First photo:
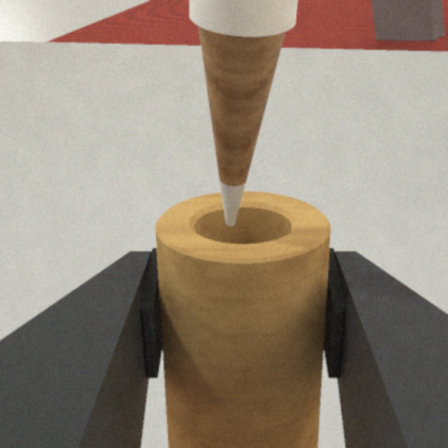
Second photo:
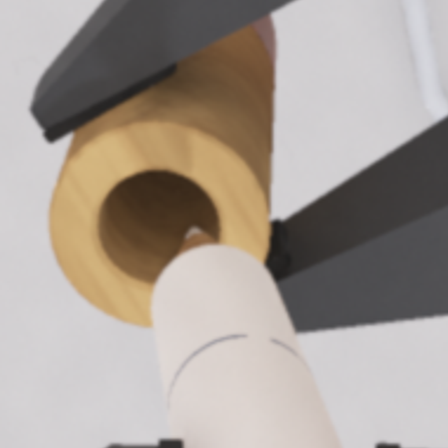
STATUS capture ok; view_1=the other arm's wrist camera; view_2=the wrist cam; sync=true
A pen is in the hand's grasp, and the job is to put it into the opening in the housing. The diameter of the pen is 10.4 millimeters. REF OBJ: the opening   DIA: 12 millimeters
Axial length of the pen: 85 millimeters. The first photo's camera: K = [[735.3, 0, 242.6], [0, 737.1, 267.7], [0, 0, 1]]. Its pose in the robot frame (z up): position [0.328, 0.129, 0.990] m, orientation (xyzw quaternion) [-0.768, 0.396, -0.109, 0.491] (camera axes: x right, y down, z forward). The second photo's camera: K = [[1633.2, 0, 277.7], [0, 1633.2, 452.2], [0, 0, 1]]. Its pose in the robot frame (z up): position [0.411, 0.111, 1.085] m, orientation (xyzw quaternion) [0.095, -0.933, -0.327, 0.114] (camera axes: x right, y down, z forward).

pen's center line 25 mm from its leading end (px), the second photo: (216, 309)
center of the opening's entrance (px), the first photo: (243, 221)
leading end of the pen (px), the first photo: (230, 223)
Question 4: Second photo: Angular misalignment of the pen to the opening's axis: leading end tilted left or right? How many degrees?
6 deg left
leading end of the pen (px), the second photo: (194, 233)
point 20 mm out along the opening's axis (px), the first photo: (243, 53)
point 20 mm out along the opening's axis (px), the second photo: (141, 320)
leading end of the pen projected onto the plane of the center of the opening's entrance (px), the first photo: (230, 231)
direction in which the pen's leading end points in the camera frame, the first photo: [-0.06, 0.79, 0.60]
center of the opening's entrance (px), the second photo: (158, 230)
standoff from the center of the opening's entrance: 1.1 mm
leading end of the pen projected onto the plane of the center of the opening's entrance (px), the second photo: (194, 228)
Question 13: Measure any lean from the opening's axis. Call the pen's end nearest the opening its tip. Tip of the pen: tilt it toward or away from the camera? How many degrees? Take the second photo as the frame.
Toward, 9°
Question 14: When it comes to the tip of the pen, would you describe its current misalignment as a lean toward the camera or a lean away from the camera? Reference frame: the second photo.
Away
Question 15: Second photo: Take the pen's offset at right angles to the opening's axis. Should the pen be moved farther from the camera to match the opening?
Yes
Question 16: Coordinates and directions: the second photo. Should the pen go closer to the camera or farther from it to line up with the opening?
Farther
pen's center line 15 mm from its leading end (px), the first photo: (237, 105)
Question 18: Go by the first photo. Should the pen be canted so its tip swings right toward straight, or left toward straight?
Right
